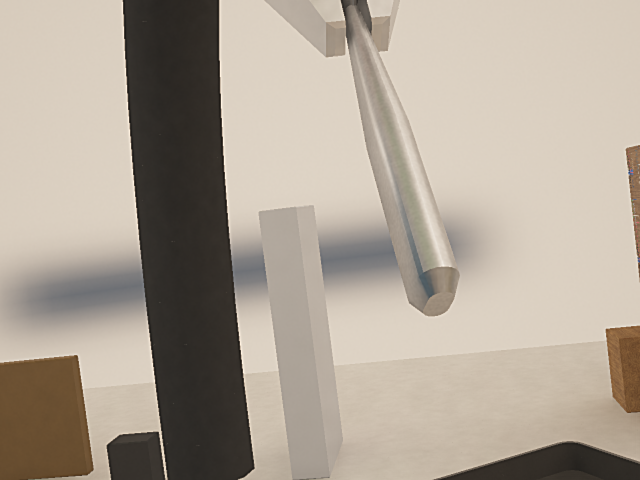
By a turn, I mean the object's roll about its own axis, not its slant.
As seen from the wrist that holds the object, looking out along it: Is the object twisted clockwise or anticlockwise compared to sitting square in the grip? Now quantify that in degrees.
10 degrees anticlockwise
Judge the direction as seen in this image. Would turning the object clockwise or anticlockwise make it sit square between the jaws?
Anticlockwise
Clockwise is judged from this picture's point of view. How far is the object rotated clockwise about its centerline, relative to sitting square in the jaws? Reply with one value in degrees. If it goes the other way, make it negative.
10
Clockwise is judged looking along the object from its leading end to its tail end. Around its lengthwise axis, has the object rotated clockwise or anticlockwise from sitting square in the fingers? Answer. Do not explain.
Clockwise
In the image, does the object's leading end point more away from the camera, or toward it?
Toward
